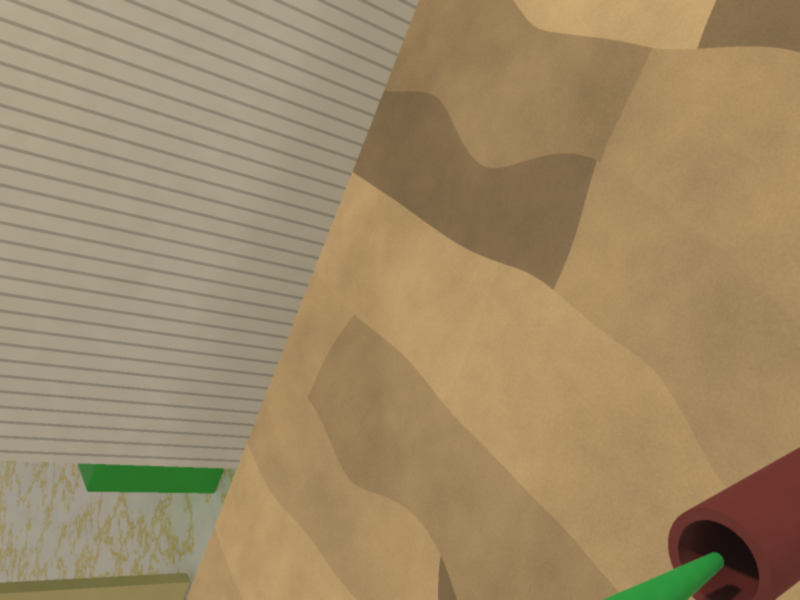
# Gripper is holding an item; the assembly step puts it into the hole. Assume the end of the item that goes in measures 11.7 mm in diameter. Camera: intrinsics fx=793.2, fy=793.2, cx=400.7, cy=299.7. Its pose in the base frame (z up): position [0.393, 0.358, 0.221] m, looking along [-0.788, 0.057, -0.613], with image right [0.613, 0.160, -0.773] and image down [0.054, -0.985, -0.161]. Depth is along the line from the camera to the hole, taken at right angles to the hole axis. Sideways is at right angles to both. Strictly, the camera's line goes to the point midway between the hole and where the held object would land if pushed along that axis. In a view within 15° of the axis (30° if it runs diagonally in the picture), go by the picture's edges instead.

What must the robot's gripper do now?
It's lined up and straight, so push it straight in.
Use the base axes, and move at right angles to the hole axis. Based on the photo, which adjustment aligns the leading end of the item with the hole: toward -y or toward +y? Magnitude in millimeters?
0.5 mm -y
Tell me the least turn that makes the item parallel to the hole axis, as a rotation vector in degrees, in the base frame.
[0, 0, 0]
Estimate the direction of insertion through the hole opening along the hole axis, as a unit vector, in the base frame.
[0.00, 0.32, -0.95]
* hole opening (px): (716, 562)
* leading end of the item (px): (716, 560)
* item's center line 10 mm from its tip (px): (677, 585)
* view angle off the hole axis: 40°
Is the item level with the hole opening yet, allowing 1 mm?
yes
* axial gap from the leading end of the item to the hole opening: 0.2 mm
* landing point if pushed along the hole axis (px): (717, 559)
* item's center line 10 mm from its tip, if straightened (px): (677, 586)
